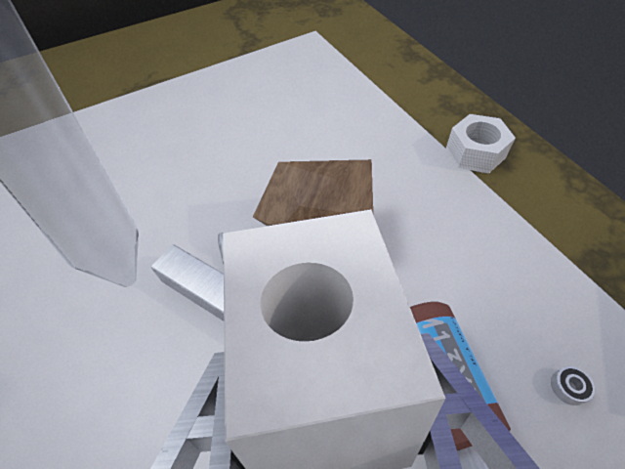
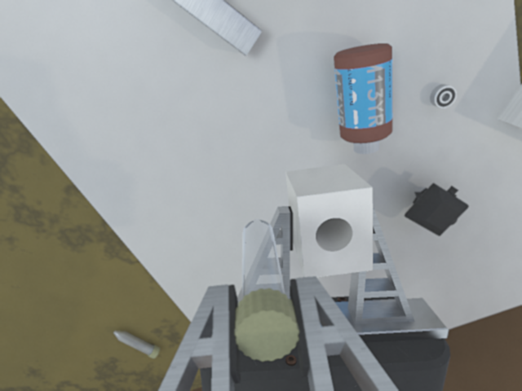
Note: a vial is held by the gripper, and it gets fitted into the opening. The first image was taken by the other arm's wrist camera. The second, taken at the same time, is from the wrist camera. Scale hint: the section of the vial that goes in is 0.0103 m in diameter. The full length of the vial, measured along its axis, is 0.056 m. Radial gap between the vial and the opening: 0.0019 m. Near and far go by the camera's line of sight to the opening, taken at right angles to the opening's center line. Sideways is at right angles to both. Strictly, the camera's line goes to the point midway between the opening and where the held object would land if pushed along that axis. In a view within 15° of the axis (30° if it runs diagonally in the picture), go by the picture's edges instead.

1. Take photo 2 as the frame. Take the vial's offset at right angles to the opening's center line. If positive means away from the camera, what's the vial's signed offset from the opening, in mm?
-15.0 mm
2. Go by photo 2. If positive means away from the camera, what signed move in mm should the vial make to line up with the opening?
+15.0 mm
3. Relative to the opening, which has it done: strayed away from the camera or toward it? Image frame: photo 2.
toward
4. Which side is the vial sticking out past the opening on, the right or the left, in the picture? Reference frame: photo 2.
left
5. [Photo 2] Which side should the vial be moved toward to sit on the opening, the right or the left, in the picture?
right
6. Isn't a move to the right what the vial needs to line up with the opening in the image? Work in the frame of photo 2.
Yes
